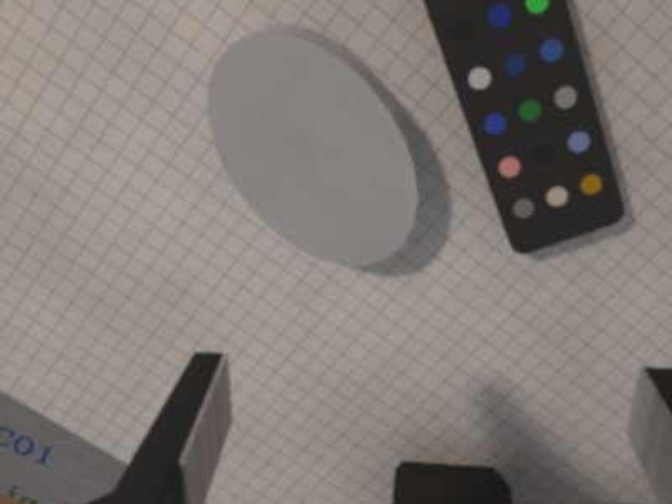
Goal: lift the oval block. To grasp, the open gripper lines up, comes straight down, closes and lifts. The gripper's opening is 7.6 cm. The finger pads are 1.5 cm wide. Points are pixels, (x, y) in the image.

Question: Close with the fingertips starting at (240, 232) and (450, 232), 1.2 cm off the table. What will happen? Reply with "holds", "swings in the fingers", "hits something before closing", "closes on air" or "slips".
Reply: slips
